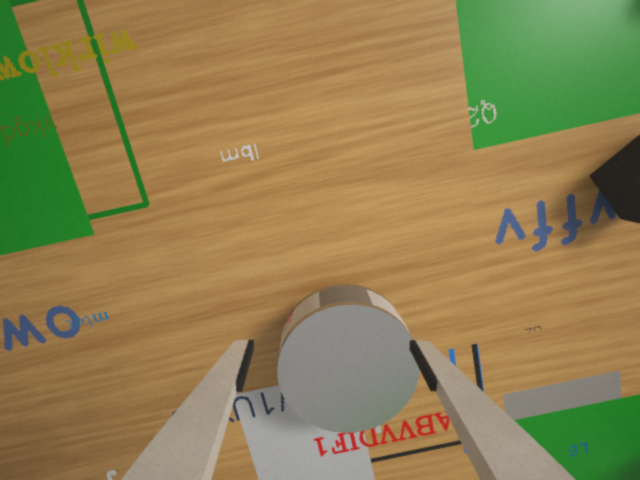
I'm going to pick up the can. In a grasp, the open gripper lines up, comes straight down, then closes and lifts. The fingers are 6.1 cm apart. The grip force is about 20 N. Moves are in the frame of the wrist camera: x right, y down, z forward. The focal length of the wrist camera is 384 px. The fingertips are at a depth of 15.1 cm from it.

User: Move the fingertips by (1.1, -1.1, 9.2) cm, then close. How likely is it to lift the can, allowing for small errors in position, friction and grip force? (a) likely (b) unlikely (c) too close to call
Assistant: b

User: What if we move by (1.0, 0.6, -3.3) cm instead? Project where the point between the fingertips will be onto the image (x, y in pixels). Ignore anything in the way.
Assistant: (368, 393)

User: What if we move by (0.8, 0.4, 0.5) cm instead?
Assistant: (351, 349)
